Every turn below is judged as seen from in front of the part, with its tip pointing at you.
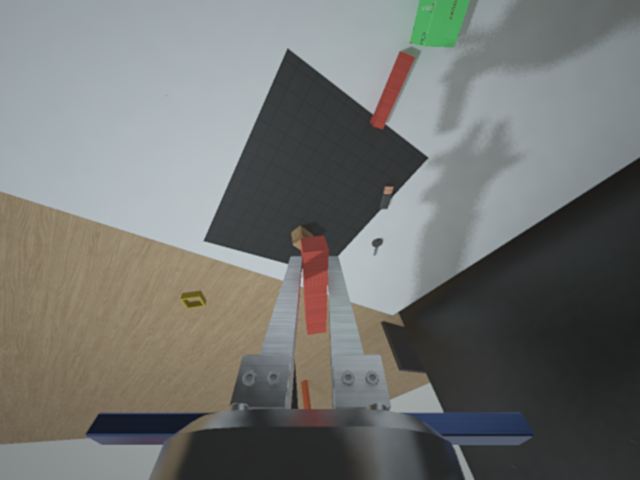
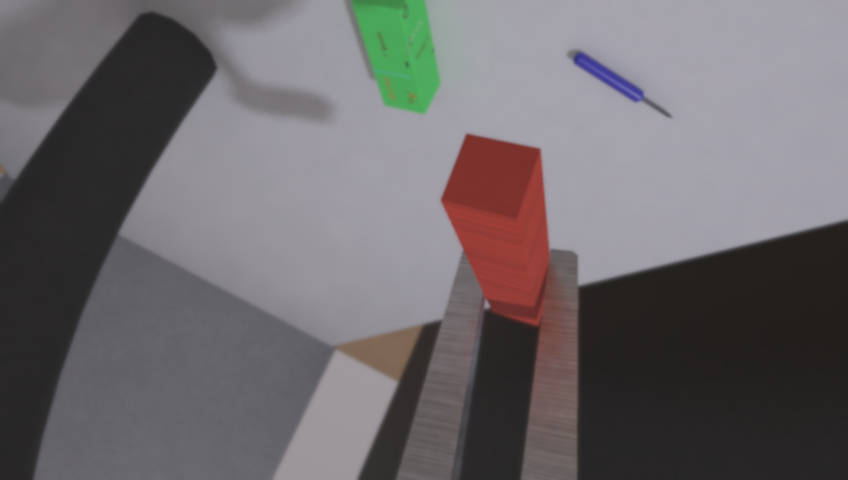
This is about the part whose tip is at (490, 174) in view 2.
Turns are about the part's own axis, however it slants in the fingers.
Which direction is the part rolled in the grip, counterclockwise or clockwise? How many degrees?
clockwise, 10°

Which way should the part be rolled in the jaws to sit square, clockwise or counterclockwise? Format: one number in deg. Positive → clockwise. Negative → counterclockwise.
-10
